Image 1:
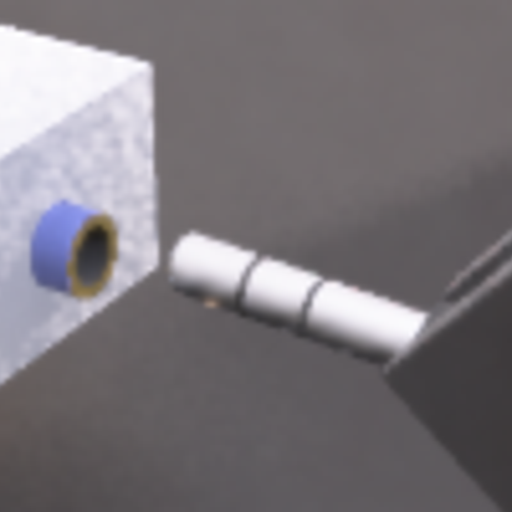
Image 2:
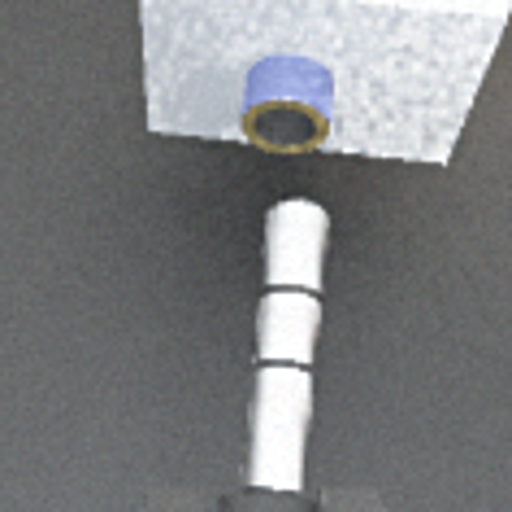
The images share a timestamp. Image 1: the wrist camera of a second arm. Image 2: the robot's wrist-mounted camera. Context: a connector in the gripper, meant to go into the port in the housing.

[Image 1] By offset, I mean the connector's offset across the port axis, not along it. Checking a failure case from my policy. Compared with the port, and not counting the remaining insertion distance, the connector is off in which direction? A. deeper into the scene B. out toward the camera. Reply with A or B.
A
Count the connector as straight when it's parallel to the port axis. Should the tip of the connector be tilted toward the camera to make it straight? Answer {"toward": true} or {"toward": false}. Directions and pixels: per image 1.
{"toward": false}
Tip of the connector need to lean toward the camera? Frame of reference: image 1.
No
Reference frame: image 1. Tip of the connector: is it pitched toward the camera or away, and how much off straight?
Toward, 2.6°
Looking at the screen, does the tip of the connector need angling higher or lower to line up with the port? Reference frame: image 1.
Lower
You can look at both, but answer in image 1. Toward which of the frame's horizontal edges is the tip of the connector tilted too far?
Toward the top edge
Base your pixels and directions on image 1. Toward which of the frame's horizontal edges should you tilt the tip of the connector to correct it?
Toward the bottom edge
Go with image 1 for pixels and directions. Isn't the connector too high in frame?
Yes
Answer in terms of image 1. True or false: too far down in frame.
False
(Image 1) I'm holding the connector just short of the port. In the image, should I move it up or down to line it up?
down
